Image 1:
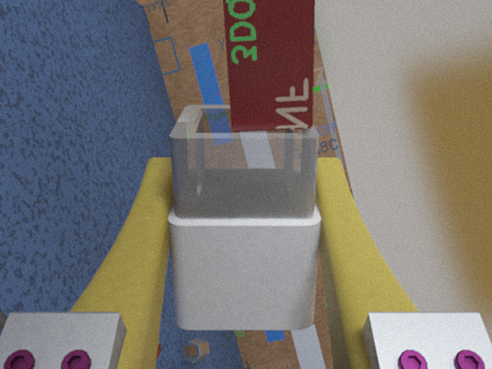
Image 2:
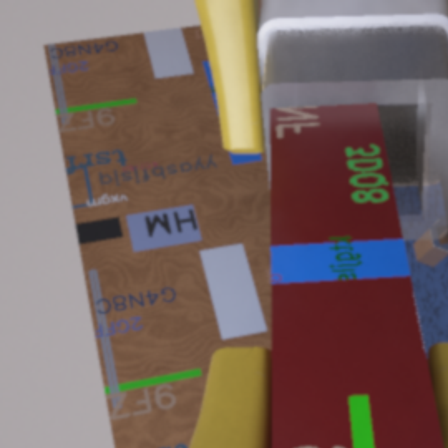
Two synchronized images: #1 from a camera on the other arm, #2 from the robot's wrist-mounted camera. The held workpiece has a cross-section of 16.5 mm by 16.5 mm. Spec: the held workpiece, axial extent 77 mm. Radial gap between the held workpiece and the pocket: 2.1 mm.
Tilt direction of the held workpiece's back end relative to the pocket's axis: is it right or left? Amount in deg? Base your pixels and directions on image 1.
3 deg left

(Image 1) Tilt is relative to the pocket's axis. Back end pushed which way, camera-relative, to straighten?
Away from the camera.

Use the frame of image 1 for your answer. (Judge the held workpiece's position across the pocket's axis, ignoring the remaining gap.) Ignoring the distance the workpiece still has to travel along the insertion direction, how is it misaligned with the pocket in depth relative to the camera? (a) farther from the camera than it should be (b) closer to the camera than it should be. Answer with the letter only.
b

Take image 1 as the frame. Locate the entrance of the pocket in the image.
[244, 119]

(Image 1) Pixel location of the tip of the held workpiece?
[269, 118]

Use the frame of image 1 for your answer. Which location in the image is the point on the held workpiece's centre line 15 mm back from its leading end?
[268, 48]

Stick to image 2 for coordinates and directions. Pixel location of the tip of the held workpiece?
[325, 152]

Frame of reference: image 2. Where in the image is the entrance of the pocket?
[360, 166]

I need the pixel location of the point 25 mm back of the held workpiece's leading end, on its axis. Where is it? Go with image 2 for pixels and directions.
[333, 238]

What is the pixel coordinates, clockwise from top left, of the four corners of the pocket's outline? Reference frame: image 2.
[293, 111], [426, 107], [422, 217], [300, 220]

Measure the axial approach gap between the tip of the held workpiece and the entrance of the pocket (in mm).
1

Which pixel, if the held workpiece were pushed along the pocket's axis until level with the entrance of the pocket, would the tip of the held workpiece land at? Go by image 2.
[325, 148]

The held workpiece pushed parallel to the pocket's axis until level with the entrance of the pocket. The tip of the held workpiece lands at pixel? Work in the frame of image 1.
[269, 123]

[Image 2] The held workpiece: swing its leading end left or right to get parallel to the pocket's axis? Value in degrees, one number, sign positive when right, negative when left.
+3
